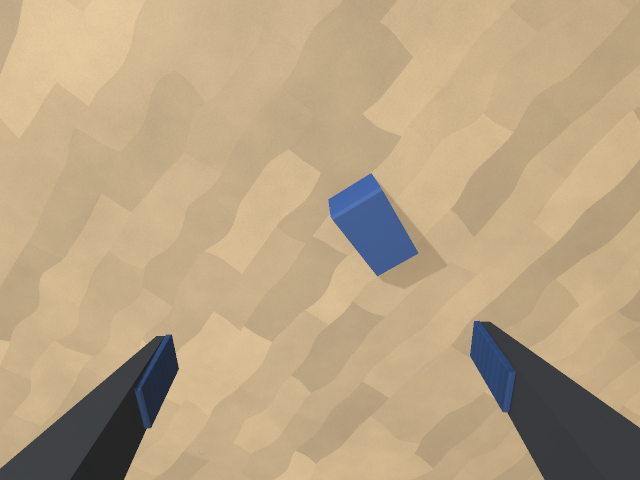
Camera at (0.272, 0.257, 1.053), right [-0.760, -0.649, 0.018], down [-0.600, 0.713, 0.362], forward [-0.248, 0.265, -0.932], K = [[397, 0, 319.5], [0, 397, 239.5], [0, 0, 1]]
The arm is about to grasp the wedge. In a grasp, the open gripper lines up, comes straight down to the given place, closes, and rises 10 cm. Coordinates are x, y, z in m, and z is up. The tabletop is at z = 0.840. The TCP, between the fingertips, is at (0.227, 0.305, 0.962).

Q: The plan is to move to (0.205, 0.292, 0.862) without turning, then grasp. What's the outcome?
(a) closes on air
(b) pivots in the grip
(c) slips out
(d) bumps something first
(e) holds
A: c
